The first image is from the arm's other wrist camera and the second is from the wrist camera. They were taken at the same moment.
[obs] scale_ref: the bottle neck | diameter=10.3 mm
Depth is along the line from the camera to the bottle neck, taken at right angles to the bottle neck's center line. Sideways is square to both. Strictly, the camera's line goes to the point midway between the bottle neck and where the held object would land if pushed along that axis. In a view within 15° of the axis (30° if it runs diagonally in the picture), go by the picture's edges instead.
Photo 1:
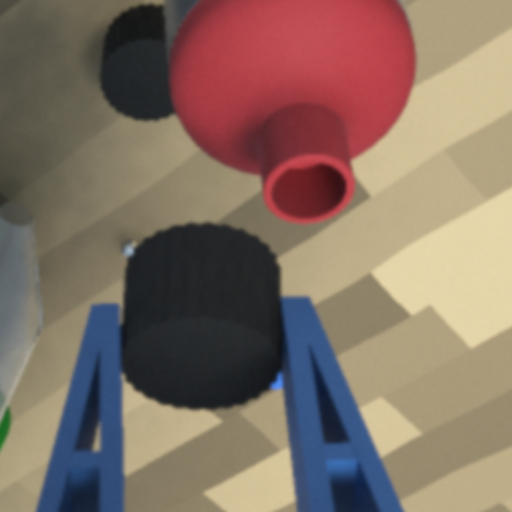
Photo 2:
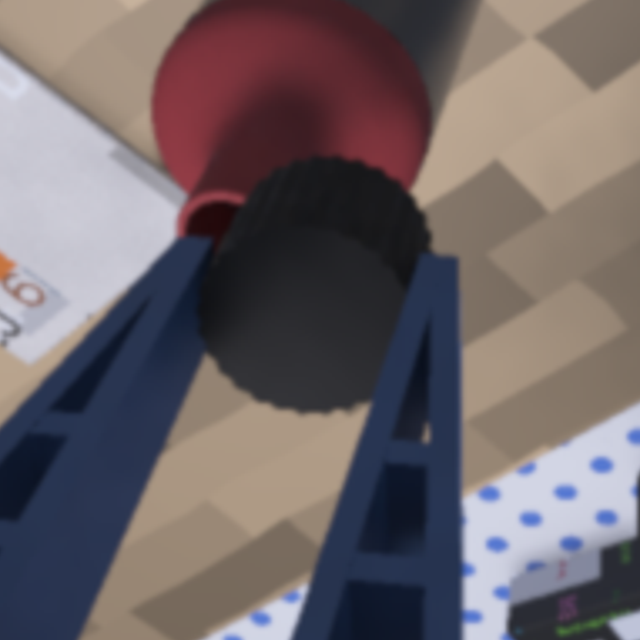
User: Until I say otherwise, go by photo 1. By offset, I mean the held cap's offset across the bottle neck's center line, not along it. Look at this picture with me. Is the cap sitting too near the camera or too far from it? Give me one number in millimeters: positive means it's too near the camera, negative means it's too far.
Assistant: -3.8 mm

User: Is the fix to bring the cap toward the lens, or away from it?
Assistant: Toward the lens, 3.8 mm.

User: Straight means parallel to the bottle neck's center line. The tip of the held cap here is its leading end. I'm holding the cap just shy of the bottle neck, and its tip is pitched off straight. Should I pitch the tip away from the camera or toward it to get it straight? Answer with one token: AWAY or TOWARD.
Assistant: AWAY

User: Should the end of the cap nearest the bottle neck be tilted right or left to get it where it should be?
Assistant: left

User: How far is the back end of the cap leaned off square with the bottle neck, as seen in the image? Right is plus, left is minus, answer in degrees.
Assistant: -5°

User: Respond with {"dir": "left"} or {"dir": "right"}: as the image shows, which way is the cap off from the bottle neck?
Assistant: {"dir": "left"}
